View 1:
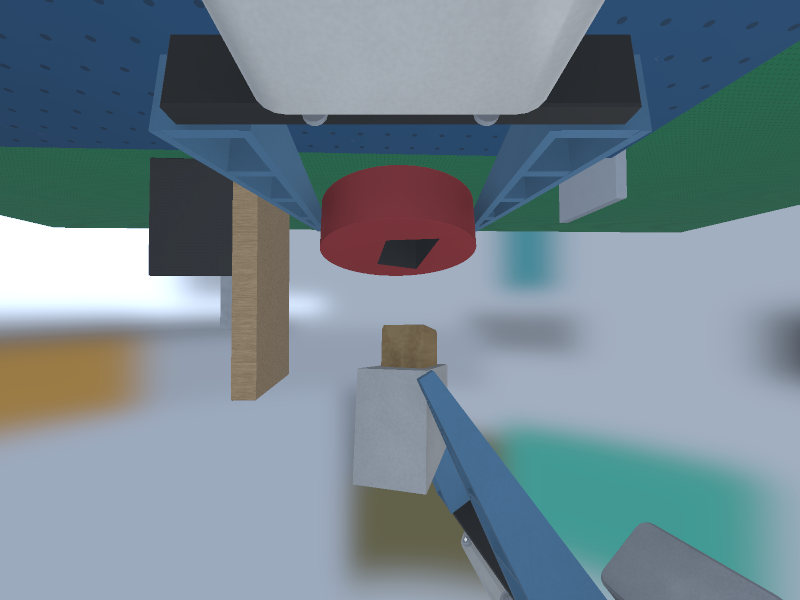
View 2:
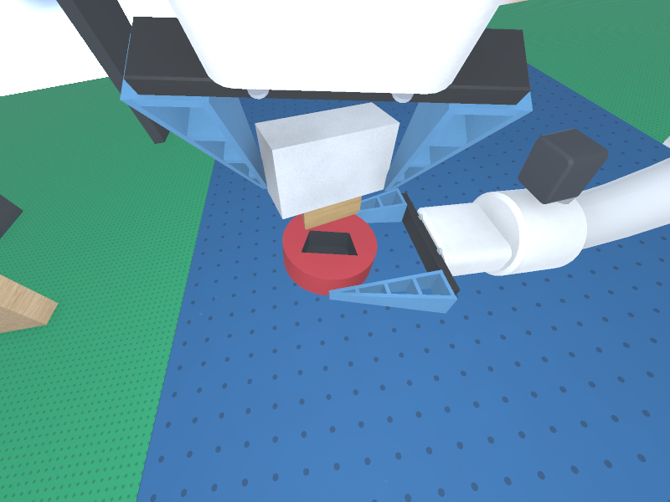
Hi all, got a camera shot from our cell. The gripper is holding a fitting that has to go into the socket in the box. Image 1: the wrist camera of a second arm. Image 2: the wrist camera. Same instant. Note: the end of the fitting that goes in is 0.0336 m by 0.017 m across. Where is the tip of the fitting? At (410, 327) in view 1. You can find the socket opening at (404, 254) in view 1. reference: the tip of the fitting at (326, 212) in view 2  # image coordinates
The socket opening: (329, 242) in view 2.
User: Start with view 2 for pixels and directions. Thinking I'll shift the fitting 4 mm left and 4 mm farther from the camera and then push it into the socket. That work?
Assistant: No. That move goes the wrong way. Swing the fitting's tail end 4° right, pivoting on its tip. Roll it 26° clockwise, as seen from its tail end. Move the fitting 4 mm right and 4 mm farther from the camera. Then slide it straight in.
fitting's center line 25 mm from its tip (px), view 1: (410, 389)
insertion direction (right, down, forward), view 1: [-0.01, -0.97, 0.23]
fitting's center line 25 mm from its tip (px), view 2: (327, 175)
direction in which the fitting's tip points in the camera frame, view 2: [-0.03, 0.65, 0.76]
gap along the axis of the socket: 30 mm
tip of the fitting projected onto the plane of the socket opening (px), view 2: (322, 245)
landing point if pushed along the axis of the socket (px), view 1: (409, 258)
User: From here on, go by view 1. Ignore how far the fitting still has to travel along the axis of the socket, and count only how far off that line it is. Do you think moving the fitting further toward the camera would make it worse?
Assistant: No
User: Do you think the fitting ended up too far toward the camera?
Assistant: No
